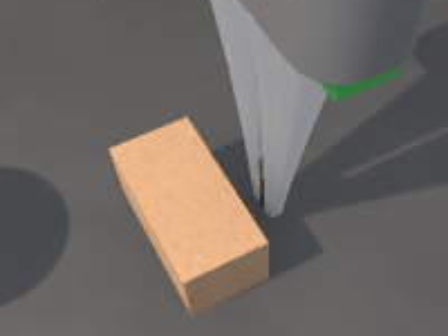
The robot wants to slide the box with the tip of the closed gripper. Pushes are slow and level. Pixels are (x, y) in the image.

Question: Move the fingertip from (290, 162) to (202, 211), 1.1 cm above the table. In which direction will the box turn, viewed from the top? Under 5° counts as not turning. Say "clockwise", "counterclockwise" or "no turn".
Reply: no turn
